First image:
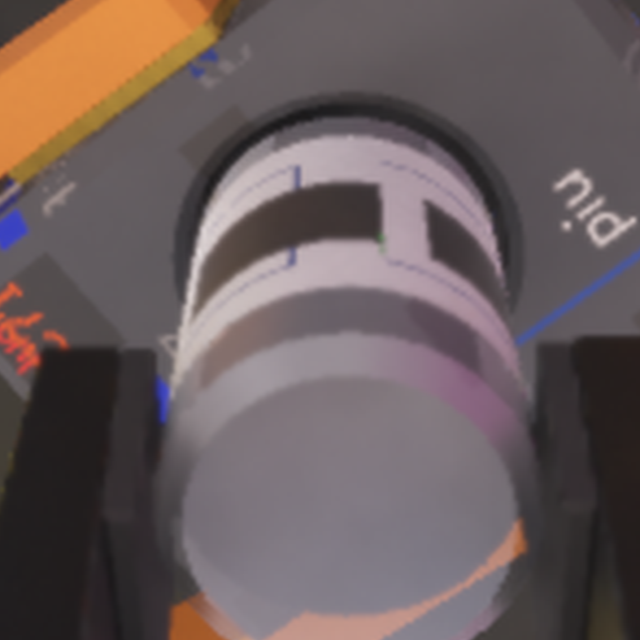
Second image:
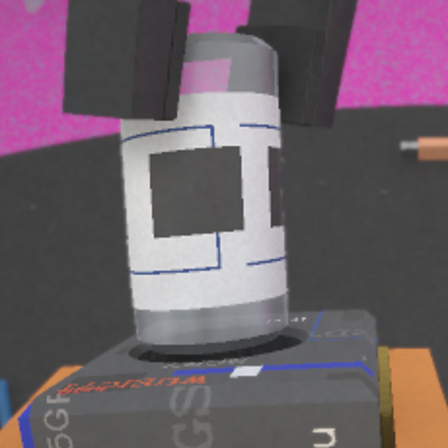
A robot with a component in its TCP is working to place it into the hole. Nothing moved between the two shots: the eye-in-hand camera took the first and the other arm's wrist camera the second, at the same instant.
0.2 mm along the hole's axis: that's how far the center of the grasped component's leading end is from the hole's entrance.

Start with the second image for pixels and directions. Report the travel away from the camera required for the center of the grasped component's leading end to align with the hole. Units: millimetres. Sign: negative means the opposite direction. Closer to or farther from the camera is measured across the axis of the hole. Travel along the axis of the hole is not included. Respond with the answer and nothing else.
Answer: -0.7

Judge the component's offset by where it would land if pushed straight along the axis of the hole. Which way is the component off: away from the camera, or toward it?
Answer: away

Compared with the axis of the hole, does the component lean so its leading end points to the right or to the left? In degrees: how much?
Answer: 0 degrees

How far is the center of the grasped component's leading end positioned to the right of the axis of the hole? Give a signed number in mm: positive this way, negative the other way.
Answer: -0.9
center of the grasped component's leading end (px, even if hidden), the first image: (346, 250)
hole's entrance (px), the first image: (349, 261)
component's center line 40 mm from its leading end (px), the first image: (348, 461)
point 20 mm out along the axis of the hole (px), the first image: (351, 354)
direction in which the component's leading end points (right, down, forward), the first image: [-0.04, -0.34, 0.94]
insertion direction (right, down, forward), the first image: [-0.04, -0.34, 0.94]
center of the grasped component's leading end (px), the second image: (213, 340)
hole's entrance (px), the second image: (219, 341)
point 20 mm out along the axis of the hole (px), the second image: (210, 223)
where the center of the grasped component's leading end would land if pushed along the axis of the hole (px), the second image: (213, 341)
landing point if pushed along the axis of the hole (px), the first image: (346, 249)

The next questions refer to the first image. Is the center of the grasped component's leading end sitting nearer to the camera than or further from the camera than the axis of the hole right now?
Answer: nearer

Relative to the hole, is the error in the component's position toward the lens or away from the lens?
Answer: Toward the lens
